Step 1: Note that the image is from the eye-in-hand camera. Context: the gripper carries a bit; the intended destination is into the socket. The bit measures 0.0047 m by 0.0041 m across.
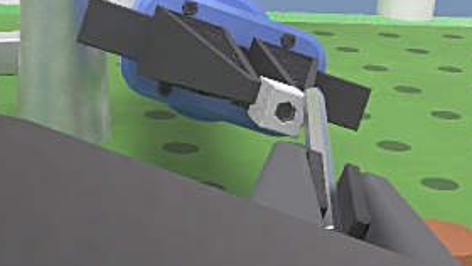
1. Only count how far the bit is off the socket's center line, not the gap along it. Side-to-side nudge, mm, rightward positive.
-5.4 mm

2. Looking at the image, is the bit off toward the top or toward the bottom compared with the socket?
It's off toward the top of the image.

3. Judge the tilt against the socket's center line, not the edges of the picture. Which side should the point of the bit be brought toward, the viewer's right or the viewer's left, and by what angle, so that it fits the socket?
The viewer's left, 9°

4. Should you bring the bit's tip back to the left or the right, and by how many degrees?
The left, 9°

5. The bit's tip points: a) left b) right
b

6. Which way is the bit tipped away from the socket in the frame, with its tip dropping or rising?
rising
